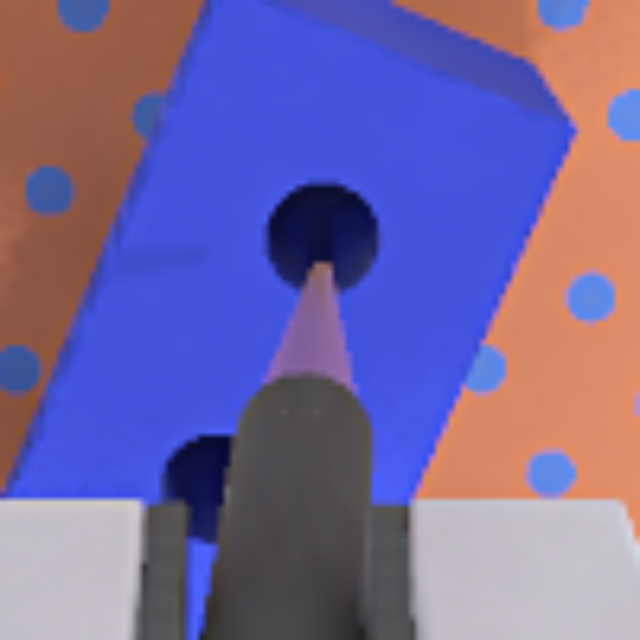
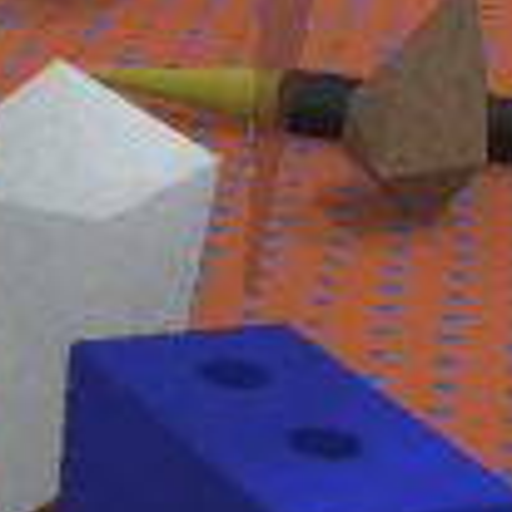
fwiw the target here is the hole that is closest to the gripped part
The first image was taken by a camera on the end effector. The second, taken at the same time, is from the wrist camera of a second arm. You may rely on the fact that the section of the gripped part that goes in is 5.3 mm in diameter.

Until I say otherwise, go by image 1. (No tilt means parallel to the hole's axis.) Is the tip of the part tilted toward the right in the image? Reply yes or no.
yes
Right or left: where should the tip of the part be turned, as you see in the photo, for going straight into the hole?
left
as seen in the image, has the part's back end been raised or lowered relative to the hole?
it's been lowered.
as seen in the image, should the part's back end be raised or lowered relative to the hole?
it should be raised.
